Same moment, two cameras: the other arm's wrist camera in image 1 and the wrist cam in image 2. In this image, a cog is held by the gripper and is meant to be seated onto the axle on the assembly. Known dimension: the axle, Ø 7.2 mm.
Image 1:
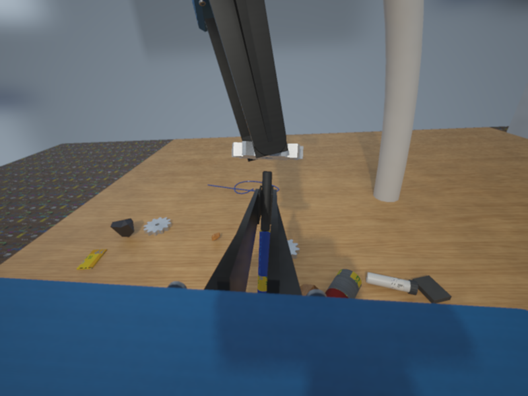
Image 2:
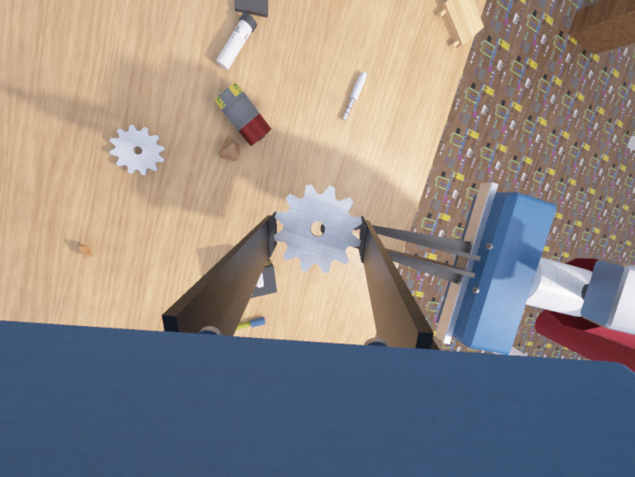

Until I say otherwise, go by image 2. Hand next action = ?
Shift the cog 4.5 mm right. Then slide it straight on.
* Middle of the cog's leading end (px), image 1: (266, 157)
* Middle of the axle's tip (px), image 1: (267, 171)
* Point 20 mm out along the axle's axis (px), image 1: (268, 143)
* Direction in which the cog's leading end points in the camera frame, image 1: [-0.04, 1.00, 0.08]
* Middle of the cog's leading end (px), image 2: (318, 228)
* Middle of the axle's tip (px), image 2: (325, 228)
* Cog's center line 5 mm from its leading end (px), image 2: (317, 229)
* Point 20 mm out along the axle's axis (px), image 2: (325, 229)
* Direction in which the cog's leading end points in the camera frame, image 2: [0.04, -0.06, 1.00]
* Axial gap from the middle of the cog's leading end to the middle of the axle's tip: 9.8 mm
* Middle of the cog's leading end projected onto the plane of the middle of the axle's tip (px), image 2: (318, 228)
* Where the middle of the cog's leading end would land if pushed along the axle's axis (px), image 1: (266, 171)
